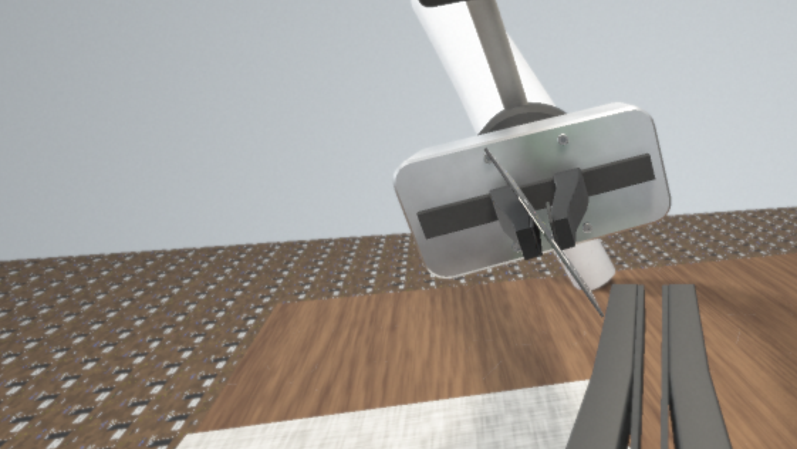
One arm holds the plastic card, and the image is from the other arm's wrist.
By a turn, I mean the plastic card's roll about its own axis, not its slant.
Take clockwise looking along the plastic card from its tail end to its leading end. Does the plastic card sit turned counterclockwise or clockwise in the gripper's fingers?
Clockwise

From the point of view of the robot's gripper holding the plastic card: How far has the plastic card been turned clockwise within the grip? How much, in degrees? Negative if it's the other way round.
+19
